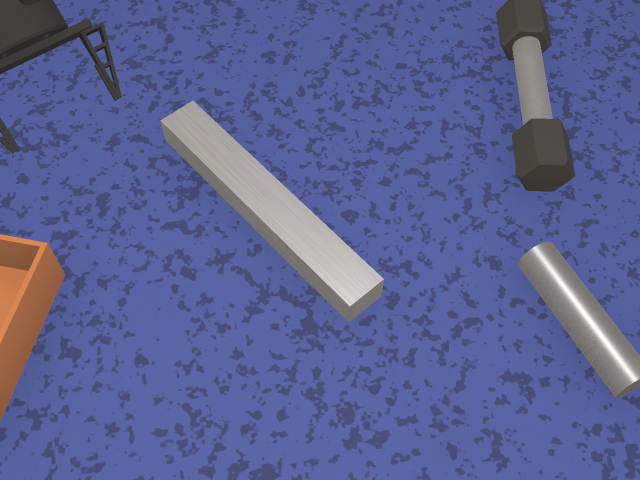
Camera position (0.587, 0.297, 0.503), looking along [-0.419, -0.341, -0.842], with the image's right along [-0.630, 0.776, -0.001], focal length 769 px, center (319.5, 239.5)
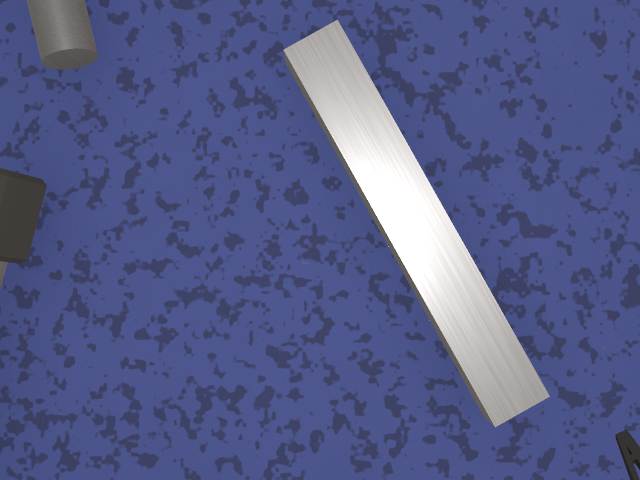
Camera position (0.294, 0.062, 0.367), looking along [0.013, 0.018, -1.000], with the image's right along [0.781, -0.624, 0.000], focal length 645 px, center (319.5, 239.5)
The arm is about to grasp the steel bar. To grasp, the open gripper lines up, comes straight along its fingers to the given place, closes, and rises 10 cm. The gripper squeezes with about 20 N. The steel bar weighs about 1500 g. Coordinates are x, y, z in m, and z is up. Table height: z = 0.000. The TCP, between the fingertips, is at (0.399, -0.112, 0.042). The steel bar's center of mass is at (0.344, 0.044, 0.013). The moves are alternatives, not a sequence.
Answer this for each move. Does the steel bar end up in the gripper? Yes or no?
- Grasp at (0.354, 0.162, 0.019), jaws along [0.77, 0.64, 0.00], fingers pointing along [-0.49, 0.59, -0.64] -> No
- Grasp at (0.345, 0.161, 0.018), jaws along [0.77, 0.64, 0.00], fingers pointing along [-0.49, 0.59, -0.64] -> No
